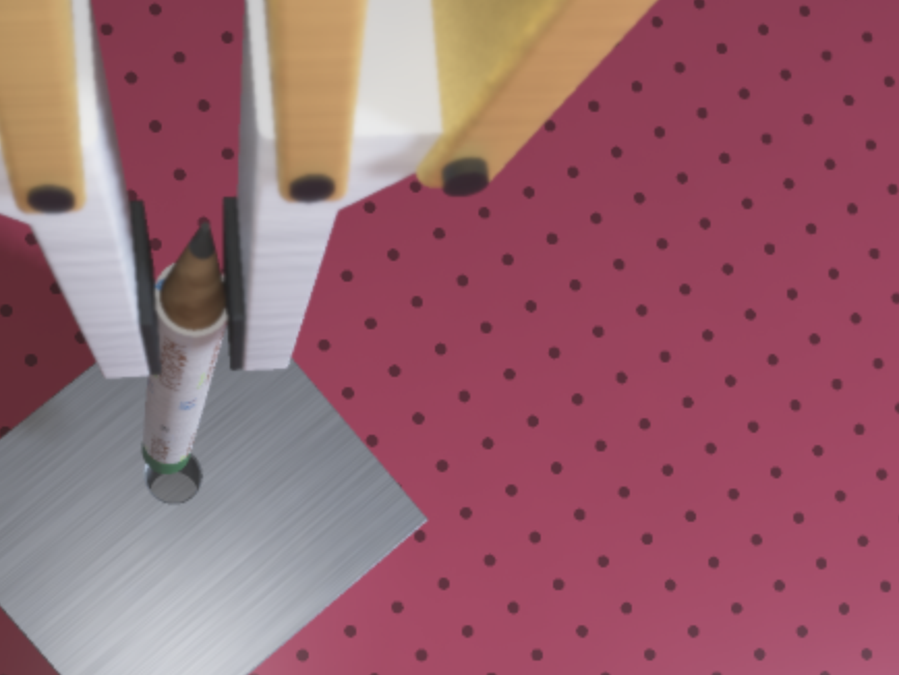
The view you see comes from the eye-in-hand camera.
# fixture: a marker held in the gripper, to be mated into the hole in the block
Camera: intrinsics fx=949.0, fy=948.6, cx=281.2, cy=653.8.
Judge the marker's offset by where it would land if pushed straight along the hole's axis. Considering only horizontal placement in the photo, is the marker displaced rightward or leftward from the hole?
It's displaced leftward.
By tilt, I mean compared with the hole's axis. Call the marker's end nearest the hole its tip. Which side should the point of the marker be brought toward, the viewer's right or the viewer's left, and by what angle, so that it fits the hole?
The viewer's right, 3.5°
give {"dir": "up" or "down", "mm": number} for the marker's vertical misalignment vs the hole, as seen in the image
{"dir": "up", "mm": 1.5}
